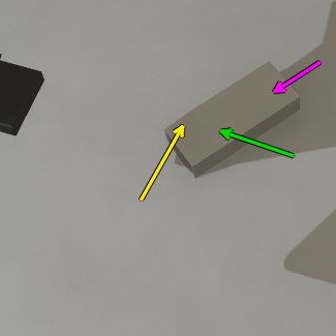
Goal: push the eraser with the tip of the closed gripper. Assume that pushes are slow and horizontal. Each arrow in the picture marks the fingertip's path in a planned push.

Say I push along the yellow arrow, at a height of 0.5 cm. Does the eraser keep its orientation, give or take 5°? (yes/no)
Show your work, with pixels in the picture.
The push goes from (141, 199) to (182, 126).
In the picture, it goes mostly up.
The center of mass is at (232, 119).
The push's line passes left of the center of mass.
Pushing up, left of the center of mass, turns it clockwise.
Answer: no
